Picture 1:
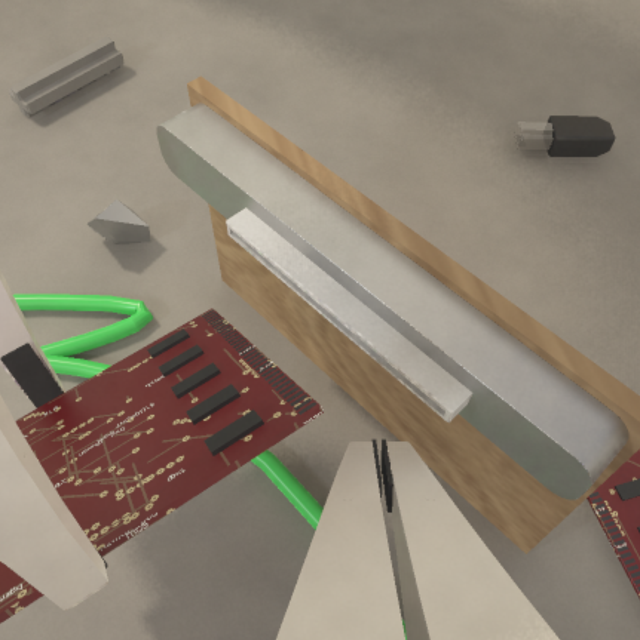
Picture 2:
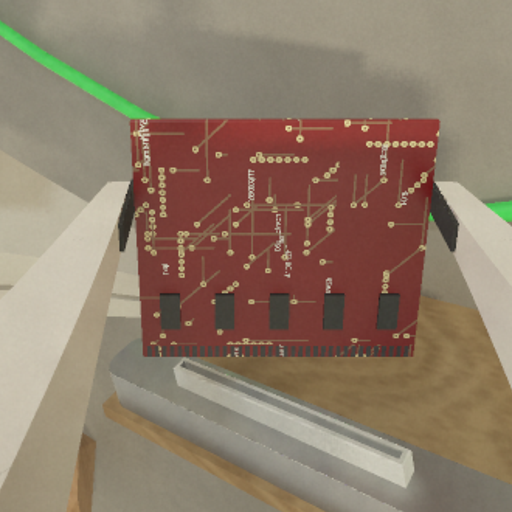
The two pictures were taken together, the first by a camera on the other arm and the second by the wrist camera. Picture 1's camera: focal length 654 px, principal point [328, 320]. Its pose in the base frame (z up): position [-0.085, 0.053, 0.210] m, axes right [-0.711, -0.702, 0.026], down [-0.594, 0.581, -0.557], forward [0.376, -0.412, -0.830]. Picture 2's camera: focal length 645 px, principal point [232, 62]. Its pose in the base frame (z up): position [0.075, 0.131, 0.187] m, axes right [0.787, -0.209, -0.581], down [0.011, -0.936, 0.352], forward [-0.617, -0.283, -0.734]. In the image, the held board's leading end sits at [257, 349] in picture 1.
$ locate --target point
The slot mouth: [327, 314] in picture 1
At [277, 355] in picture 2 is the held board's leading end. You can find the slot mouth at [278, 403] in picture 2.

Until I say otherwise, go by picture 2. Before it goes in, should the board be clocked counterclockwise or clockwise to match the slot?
clockwise
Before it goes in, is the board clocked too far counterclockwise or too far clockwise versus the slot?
counterclockwise
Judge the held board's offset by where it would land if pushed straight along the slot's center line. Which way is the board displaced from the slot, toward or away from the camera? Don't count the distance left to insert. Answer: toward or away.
toward
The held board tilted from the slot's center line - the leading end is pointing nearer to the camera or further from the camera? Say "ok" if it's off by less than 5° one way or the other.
ok
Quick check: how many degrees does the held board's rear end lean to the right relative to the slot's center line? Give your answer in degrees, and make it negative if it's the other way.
11
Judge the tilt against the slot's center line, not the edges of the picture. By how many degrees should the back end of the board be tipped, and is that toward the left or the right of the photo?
11°, toward the left.
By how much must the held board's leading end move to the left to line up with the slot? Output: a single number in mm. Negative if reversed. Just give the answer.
3
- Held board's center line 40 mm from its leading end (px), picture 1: [97, 445]
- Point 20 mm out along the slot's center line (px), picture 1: [265, 364]
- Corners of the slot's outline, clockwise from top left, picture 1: [231, 229], [443, 409], [441, 414], [232, 236]
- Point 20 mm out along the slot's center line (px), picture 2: [264, 345]
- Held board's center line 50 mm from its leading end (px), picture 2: [282, 190]
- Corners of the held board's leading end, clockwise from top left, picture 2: [149, 353], [406, 353], [407, 357], [148, 357]
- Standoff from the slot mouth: 19 mm
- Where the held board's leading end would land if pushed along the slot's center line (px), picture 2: [290, 409]
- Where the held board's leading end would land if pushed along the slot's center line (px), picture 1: [315, 303]
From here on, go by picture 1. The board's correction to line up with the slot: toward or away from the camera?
Toward
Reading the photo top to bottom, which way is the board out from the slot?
Toward the top
